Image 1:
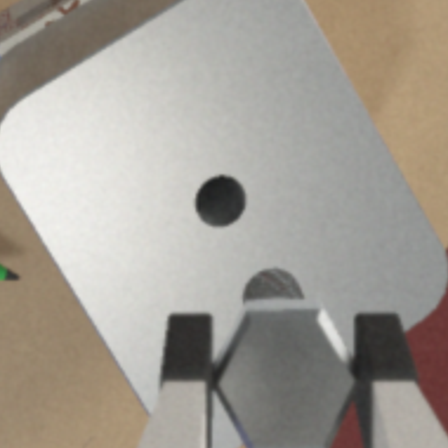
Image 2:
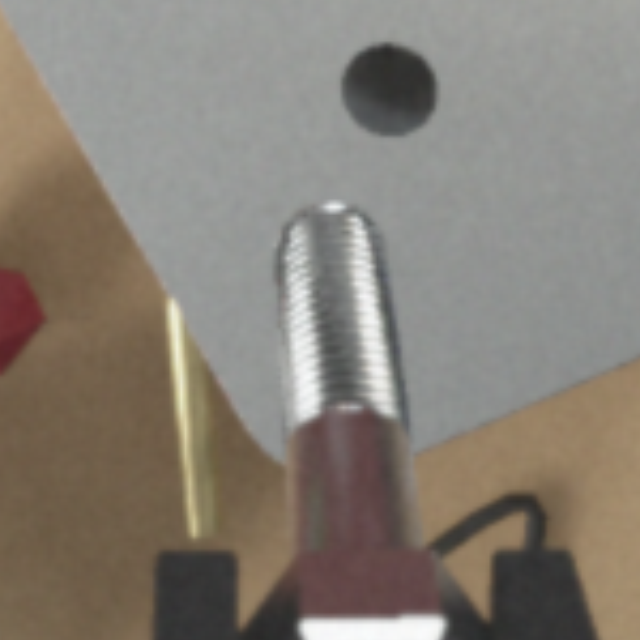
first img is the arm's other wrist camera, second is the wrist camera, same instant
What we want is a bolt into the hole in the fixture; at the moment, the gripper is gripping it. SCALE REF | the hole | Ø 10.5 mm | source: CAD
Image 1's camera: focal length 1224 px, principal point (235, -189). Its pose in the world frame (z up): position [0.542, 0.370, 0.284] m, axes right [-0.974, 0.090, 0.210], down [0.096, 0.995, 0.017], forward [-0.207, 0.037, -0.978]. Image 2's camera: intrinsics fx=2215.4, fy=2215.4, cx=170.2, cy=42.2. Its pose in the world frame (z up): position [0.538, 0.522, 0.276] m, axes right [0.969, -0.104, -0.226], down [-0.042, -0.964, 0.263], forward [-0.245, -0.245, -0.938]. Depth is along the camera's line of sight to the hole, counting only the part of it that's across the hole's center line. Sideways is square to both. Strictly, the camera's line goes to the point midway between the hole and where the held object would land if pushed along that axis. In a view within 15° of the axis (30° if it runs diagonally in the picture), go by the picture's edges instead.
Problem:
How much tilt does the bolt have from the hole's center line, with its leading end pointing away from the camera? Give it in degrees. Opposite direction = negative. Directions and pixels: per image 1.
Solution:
18

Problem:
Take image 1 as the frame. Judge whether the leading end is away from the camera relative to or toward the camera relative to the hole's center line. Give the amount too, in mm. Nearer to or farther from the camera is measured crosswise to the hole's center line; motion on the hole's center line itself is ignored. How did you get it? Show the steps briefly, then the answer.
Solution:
Image 1: leading end at (272, 299), hole at (220, 201)
Image 2: leading end at (329, 246), hole at (389, 90)
Let g be the gap along the axis, d the offset away from image 1's camera, and s the offset to the right in image 1
s ≈ -1.0 mm
In image 1 it looks 17.1 mm out along the axis: 0.37 g + 0.93 d = 17.1
In image 2 it looks 14.6 mm out along the axis: 0.31 g - 0.57 d + 0.76 s = 14.6
Solving: g = 48.1 mm, d = -0.8 mm
Final answer: toward, 0.8 mm

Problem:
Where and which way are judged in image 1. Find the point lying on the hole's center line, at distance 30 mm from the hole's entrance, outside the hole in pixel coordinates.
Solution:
(254, 258)

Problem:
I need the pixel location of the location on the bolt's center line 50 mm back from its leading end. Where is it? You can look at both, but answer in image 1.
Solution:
(285, 372)

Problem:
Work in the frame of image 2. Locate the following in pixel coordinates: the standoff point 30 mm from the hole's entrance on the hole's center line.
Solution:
(347, 180)

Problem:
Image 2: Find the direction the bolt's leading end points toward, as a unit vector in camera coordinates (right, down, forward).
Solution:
[0.01, -0.48, 0.87]

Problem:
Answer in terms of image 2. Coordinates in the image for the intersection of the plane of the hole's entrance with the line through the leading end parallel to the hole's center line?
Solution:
(400, 91)

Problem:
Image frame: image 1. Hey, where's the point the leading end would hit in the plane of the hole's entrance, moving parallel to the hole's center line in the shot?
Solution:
(214, 201)
